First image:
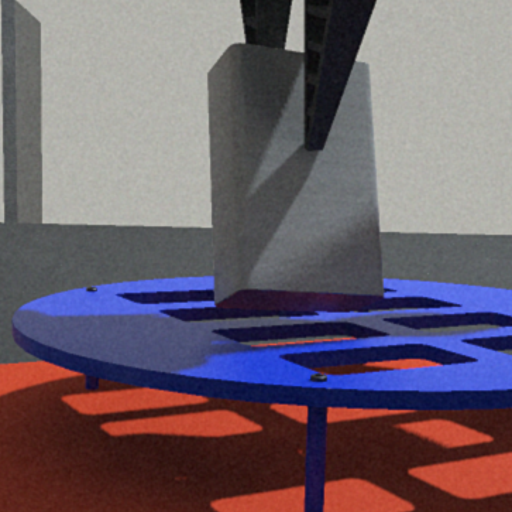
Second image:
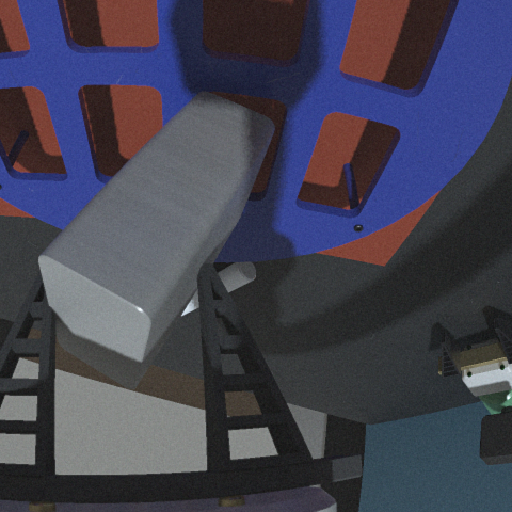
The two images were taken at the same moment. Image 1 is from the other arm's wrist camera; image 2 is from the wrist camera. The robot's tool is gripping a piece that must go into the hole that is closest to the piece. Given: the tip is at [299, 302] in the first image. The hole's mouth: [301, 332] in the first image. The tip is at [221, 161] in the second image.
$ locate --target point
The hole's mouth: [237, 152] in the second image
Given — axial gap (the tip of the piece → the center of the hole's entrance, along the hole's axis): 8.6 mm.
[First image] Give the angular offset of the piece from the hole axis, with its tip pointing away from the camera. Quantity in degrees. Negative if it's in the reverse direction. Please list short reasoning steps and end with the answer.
If it were straight, the piece would be seen about 82° from end-on
It's seen about 102° from end-on
Its back end leans 102 - 82 = 20° further from the camera, so its tip points nearer to the camera
Answer: -20
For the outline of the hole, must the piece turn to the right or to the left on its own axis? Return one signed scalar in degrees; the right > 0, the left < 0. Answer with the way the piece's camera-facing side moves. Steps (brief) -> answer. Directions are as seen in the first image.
Across its tip, its midline runs from [225, 298] to [368, 305]
Matched to the hole, that would run from [229, 296] to [364, 306]
So it's rolled about 7° to the left
Answer: +7
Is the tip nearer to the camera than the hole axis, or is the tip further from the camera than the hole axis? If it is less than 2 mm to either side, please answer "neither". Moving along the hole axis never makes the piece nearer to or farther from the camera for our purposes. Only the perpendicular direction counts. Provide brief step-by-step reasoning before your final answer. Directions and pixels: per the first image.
The first image: tip at [299, 302], hole at [301, 332]
The second image: tip at [221, 161], hole at [237, 152]
Let g be the gap along the axis, d the offset away from the first image's camera, and s the offset to the right in the first image
s ≈ -0.9 mm
In the first image it looks 9.6 mm out along the axis: 0.98 g + 0.17 d = 9.6
In the second image it looks -5.5 mm across the axis (right is positive): -0.81 d + 0.59 s = -5.5
Solving: g = 8.7 mm, d = 6.1 mm
Answer: Further
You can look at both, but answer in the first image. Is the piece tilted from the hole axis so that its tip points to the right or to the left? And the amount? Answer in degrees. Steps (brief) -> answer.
Tip at [299, 302]
50 mm back along its center line: [292, 150]
If it were straight, that would be at [304, 139]
The difference has a component of 12.7 px to the left
At about 3.19 px/mm, that's 12.7 / 3.19 = 4.0 mm
Its back end leans asin(4.0 / 50) = 5° that way, so its tip points to the right
Answer: Right, 5°
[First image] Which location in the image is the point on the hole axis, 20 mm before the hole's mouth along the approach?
[303, 268]
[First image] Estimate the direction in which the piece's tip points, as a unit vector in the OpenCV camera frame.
[0.05, 0.98, -0.19]
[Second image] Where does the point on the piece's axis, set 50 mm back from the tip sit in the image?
[150, 257]
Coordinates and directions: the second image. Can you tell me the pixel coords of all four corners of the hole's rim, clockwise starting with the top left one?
[200, 89], [289, 102], [264, 202], [194, 192]
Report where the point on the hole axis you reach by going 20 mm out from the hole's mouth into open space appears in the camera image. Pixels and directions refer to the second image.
[235, 191]
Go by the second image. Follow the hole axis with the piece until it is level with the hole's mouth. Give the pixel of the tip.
[222, 145]
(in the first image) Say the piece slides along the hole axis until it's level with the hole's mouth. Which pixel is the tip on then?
[298, 329]
